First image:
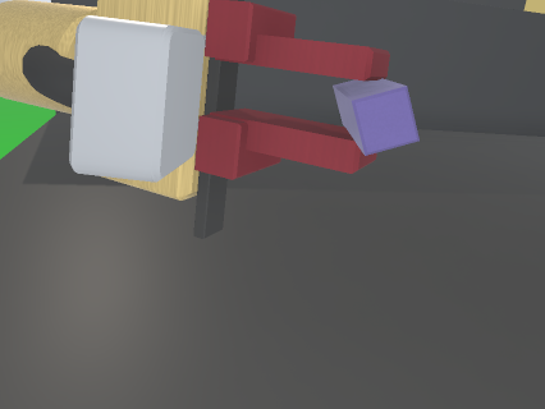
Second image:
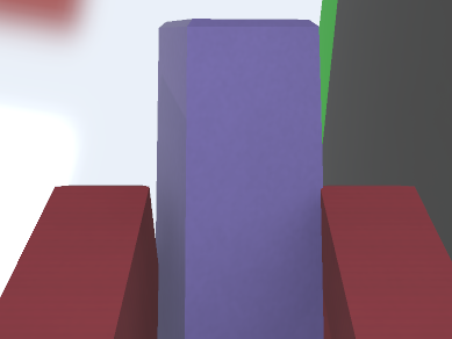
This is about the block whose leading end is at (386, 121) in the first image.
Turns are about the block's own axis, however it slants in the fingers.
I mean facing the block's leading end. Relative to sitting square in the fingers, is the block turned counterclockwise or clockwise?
Counterclockwise

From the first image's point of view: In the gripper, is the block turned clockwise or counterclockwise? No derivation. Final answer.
Counterclockwise

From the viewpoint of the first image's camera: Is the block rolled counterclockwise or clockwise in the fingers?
Counterclockwise

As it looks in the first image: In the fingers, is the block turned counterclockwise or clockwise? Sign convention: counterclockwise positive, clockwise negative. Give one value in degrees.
21
